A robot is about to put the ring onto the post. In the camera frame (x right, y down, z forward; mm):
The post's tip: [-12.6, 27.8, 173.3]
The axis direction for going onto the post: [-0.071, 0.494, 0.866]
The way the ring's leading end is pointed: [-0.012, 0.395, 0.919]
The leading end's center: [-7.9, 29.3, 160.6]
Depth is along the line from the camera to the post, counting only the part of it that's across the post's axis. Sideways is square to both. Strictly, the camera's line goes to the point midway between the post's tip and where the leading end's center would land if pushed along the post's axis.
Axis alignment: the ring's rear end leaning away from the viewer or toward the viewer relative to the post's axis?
toward

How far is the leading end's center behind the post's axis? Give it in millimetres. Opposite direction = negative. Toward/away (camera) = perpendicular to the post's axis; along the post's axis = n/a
-7.6

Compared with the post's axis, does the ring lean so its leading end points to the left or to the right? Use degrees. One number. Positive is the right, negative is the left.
3

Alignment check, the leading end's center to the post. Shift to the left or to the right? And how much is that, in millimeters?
left, 4.0 mm
